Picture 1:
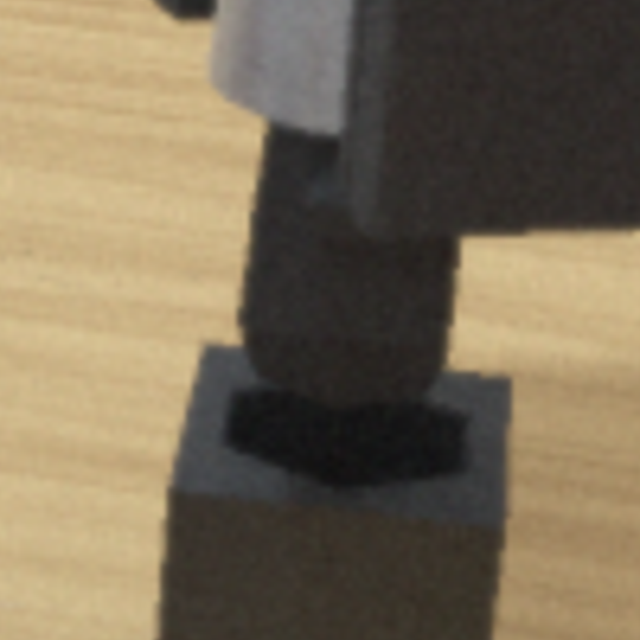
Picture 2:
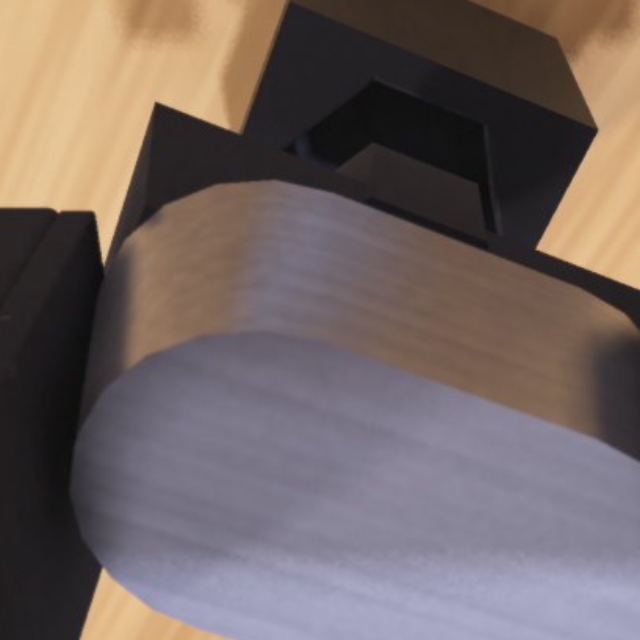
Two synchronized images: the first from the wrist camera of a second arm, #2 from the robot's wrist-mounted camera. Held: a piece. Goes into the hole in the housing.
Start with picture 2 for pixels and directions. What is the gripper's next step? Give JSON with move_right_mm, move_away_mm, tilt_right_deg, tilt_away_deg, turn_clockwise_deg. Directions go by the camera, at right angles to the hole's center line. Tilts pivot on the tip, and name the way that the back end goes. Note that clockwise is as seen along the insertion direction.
{"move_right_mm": 0.2, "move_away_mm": -0.7, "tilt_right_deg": 0, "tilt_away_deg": 0, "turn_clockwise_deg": 0}
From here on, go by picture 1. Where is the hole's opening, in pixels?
(347, 429)
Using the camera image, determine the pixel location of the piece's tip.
(343, 370)
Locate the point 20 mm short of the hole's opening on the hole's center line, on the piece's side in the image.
(372, 176)
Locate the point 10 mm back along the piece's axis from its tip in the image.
(356, 243)
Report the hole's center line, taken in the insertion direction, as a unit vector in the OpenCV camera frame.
[-0.02, 0.85, 0.53]
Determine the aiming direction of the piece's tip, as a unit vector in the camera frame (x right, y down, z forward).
[-0.02, 0.85, 0.53]
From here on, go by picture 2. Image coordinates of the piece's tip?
(388, 229)
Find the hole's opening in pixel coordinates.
(390, 198)
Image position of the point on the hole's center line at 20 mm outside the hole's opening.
(391, 310)
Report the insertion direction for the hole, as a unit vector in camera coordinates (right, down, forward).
[0.00, -0.53, 0.85]
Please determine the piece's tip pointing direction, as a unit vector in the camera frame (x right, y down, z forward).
[0.00, -0.53, 0.85]
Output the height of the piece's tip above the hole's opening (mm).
5 mm
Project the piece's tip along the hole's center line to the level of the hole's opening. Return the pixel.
(388, 205)
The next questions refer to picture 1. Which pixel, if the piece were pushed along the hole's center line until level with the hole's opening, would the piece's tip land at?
(337, 429)
